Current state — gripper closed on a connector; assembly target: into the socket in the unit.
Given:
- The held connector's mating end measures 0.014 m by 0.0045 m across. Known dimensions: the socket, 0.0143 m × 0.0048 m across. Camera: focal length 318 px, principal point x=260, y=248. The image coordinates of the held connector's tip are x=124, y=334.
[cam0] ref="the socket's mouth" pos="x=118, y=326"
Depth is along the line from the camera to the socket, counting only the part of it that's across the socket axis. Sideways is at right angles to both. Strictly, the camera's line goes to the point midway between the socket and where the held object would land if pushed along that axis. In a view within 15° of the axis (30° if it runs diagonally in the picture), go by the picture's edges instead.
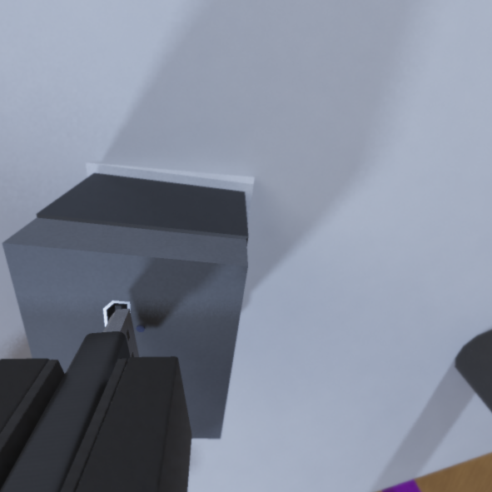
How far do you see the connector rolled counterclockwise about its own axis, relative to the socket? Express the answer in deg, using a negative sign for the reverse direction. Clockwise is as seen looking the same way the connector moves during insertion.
8
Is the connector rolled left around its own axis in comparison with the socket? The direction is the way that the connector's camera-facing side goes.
yes
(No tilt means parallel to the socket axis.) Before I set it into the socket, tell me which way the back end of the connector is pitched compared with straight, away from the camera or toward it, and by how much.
Toward the camera by 6°
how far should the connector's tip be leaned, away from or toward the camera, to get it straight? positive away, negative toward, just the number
-6°
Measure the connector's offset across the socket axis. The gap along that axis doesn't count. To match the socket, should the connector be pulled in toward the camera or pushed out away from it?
Pushed out
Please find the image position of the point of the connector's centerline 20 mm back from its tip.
x=94, y=411
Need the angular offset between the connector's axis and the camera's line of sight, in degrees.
41 deg
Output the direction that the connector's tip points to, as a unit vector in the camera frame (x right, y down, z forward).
[-0.13, -0.41, 0.90]
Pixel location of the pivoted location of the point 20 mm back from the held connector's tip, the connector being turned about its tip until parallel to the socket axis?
x=89, y=418
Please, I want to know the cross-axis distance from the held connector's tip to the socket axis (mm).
3 mm
